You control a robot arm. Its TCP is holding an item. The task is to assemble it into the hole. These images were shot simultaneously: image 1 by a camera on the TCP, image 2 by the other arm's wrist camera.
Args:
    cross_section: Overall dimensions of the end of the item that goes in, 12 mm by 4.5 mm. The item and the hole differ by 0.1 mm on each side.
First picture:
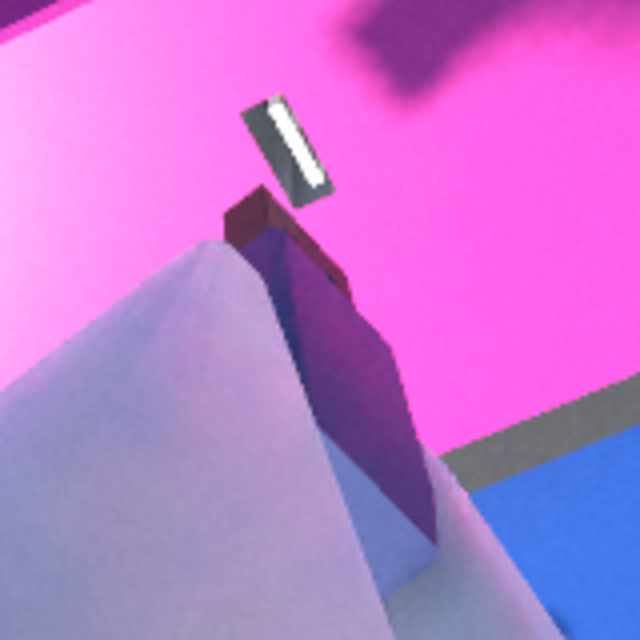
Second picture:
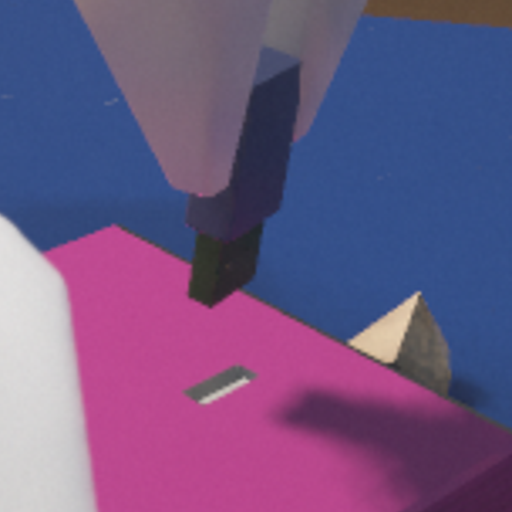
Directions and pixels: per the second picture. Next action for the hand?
Tilt the item's rear end 6 degrees left, pivoting on its tip. Twist it 12 degrees clockwise, as seen from its rear end. Shift the item 0.7 mm right. Then push it straight in.
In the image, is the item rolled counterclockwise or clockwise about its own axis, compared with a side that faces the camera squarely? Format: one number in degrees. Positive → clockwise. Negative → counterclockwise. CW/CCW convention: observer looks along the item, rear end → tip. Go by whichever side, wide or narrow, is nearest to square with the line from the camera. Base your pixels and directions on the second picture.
+28
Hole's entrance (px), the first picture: (288, 152)
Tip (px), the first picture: (285, 245)
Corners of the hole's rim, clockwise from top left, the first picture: (237, 112), (282, 91), (338, 192), (294, 211)
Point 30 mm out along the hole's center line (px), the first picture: (296, 336)
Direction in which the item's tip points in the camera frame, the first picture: [-0.10, -0.31, 0.95]
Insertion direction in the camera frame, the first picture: [-0.04, -0.39, 0.92]
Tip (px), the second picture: (220, 288)
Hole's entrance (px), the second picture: (220, 384)
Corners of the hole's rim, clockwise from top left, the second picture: (180, 392), (238, 363), (260, 376), (202, 405)
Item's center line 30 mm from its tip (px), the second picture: (251, 105)
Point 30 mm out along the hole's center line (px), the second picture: (229, 205)
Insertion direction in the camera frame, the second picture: [-0.07, 0.91, 0.42]
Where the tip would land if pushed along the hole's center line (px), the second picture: (216, 382)
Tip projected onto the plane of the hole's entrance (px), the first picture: (282, 157)
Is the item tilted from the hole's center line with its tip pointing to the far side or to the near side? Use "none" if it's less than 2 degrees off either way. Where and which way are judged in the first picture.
Far side
